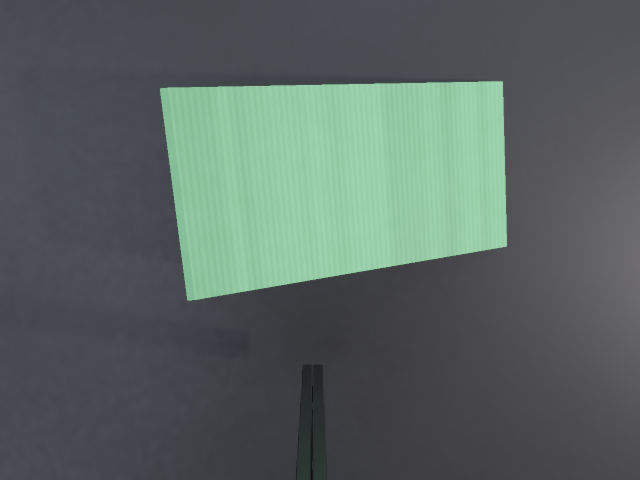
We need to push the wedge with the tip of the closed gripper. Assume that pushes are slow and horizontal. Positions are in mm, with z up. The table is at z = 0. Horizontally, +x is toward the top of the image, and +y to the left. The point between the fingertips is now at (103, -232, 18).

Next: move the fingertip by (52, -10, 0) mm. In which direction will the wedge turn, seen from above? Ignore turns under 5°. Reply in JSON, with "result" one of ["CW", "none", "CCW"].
{"result": "CCW"}

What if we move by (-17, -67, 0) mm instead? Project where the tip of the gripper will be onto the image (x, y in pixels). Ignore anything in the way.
(517, 427)
